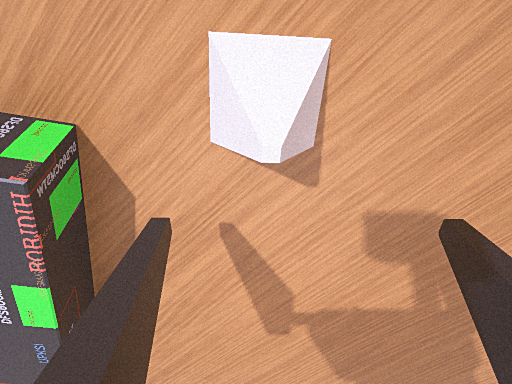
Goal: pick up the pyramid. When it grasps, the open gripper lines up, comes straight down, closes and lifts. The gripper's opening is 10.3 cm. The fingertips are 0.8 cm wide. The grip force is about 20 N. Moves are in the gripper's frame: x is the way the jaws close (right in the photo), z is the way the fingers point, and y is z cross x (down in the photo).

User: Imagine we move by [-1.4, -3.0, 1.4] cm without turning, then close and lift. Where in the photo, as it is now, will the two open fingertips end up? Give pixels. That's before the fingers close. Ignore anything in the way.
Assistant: [128, 136] and [412, 139]

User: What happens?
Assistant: It's held firmly, and lifts cleanly.

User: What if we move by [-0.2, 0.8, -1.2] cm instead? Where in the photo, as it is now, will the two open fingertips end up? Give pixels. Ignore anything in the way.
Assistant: [163, 262] and [442, 263]

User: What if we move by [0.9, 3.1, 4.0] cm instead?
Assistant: [208, 217] and [407, 218]
